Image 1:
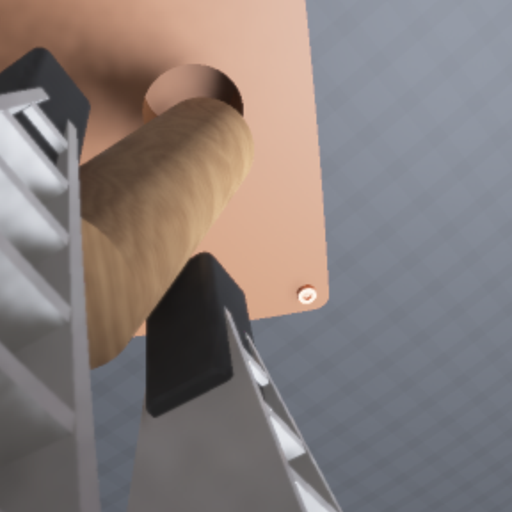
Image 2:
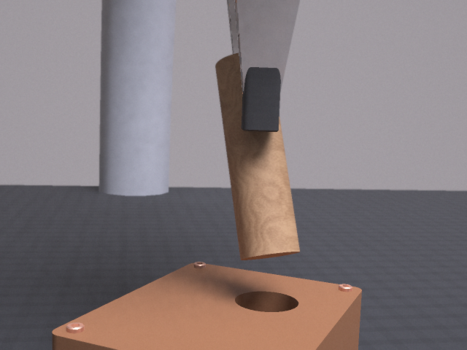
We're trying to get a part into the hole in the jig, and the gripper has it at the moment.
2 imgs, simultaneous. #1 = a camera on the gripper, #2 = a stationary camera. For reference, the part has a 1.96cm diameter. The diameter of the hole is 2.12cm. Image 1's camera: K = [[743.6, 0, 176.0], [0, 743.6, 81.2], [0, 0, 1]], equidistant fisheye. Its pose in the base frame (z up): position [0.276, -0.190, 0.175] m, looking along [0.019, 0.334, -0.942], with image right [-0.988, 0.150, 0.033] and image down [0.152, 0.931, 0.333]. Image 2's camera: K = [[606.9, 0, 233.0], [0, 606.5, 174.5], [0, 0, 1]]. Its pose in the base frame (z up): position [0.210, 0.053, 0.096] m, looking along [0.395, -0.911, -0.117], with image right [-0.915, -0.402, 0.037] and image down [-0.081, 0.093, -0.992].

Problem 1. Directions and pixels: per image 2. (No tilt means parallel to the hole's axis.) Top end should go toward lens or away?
toward
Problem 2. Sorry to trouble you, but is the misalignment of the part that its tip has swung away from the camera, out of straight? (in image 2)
No
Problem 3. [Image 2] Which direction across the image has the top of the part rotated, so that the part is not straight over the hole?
Left
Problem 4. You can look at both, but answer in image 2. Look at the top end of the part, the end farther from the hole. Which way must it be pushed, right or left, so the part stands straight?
Right
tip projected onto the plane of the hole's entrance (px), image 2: [268, 302]
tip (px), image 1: [203, 147]
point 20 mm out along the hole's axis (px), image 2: [269, 242]
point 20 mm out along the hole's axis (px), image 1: [199, 152]
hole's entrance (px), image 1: [193, 112]
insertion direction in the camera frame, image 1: [-0.03, -0.33, 0.94]
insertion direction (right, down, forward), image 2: [-0.04, 0.99, 0.12]
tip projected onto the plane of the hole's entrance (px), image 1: [198, 116]
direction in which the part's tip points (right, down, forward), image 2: [0.13, 0.97, -0.20]
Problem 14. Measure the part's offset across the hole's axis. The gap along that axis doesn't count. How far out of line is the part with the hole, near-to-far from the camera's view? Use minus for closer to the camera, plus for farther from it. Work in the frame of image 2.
-1.4 mm
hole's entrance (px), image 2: [266, 301]
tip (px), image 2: [270, 255]
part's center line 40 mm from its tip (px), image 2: [253, 138]
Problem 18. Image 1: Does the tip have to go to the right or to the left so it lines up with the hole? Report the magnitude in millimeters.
left, 0.9 mm
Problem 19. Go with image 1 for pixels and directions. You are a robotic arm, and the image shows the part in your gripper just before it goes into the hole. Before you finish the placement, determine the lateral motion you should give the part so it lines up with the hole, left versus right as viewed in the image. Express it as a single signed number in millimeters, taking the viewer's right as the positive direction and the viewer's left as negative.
-0.9 mm
